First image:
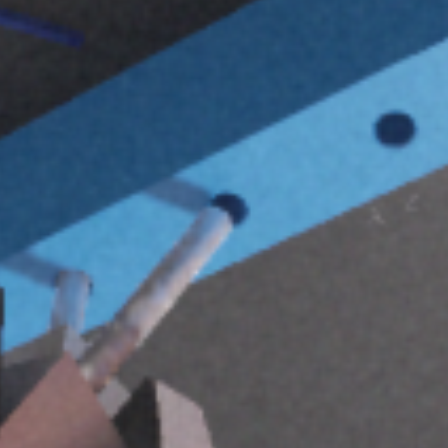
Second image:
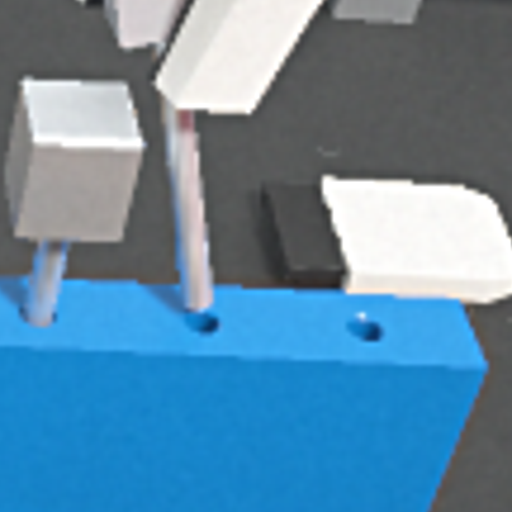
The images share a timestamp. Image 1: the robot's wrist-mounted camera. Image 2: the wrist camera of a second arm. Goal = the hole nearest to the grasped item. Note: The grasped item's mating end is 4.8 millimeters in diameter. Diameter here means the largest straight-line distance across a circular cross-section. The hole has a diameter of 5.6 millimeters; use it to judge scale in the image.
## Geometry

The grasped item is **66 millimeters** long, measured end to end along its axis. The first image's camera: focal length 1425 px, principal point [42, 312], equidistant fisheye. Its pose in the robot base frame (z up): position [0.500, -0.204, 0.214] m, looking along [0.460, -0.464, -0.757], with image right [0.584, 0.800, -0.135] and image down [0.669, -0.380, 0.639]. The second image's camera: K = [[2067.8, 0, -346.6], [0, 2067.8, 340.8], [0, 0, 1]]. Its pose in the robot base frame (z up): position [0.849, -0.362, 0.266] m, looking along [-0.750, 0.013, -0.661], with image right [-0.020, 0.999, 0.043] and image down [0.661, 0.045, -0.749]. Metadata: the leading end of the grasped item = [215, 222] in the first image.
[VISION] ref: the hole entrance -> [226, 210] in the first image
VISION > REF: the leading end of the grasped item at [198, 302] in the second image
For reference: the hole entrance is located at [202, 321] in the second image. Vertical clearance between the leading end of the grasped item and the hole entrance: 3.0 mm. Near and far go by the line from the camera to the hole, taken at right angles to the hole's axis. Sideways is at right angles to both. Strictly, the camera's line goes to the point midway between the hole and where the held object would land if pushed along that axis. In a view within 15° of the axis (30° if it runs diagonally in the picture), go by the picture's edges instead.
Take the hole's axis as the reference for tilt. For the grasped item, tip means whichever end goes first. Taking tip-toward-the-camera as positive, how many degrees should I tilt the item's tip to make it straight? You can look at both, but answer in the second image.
-9 degrees

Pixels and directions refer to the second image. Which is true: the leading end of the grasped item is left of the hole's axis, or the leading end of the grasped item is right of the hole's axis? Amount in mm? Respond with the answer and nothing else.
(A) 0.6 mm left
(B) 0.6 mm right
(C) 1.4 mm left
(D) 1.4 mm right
C

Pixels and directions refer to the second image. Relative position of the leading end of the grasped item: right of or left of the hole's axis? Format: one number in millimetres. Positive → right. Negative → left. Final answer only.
-1.4

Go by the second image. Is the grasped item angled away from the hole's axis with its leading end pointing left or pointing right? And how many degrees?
Right, 19 degrees

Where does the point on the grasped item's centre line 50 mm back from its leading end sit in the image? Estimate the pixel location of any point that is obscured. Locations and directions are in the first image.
[40, 433]

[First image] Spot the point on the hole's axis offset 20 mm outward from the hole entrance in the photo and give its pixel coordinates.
[221, 301]

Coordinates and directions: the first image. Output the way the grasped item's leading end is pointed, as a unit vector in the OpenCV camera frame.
[0.48, -0.52, 0.71]

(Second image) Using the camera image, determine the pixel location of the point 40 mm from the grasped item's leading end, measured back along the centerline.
[172, 68]

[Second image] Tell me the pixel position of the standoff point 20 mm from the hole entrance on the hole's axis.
[230, 222]

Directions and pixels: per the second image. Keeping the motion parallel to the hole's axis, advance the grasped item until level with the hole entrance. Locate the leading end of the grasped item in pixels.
[194, 316]

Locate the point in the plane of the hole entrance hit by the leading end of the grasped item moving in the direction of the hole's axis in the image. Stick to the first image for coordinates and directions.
[216, 209]
